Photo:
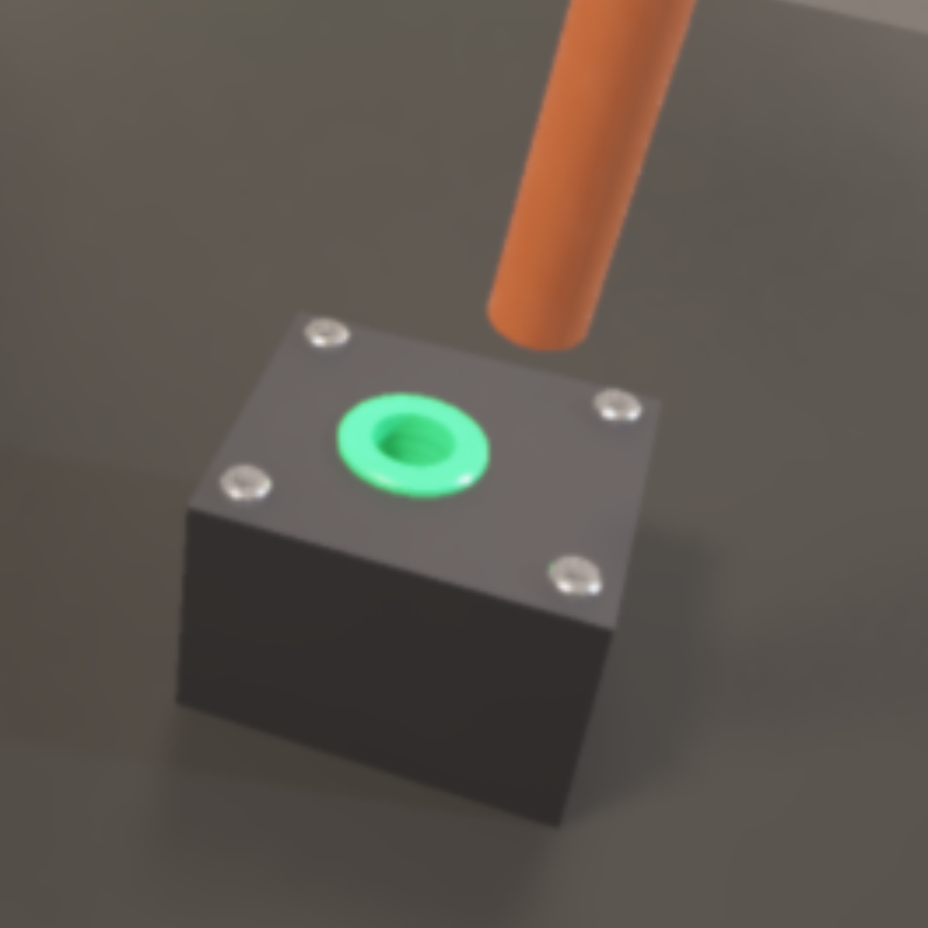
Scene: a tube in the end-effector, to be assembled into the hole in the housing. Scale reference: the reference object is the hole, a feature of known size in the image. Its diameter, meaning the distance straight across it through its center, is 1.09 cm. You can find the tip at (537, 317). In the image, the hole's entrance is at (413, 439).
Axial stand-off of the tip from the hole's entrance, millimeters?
39.5 mm

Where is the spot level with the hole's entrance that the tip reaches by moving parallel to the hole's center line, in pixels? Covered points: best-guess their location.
(478, 606)

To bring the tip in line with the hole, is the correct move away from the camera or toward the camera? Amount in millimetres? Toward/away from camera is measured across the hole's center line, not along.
27.6 mm away

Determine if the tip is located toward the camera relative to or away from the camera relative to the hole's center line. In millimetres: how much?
27.6 mm toward

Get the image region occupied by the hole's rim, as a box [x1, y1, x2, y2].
[371, 413, 456, 466]

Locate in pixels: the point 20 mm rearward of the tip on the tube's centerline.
(587, 150)

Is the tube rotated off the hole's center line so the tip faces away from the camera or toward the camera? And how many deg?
5.4 degrees away

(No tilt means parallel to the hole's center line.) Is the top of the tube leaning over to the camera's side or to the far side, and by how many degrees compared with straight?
To the camera's side, 5.4 degrees.

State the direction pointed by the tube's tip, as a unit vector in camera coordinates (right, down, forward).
[-0.08, 0.76, 0.64]

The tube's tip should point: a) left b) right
b
